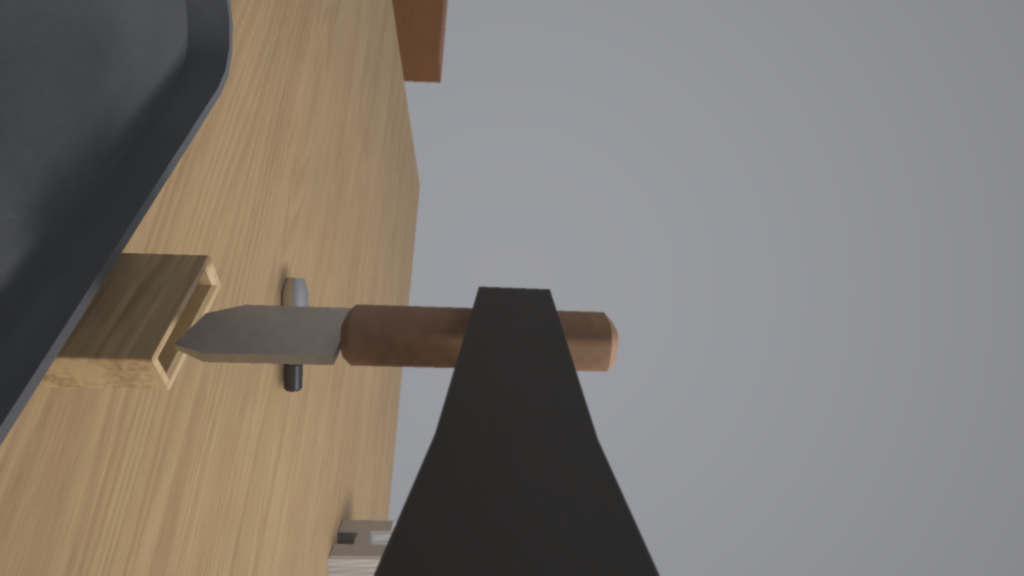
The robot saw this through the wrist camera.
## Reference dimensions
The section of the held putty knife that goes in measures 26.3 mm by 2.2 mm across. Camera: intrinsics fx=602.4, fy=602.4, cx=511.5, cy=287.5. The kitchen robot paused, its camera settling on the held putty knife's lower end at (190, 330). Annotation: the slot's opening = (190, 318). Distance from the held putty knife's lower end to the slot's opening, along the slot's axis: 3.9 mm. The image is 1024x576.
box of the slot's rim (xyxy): [160, 268, 215, 374]
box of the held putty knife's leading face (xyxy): [173, 313, 206, 348]
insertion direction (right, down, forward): [-1.00, -0.03, -0.04]
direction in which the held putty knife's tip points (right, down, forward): [-1.00, -0.03, -0.08]
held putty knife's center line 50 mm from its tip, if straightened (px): (406, 335)
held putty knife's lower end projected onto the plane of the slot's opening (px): (173, 329)
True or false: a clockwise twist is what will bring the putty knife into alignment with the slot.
False
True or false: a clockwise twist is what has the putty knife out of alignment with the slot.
True
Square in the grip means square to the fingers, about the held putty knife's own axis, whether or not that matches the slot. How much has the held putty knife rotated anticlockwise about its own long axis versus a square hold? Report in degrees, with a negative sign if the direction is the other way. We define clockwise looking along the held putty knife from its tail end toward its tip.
-13
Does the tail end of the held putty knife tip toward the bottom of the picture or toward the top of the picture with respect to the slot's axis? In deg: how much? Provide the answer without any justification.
0°
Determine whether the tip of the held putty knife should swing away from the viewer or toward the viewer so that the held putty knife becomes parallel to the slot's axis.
away
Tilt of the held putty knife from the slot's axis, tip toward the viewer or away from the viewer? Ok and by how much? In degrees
toward, 2°
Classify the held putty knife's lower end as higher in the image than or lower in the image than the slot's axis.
lower
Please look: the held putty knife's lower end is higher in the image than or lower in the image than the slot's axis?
lower
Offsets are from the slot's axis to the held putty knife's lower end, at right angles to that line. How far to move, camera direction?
7.4 mm away from the camera.
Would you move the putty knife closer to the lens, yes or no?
No
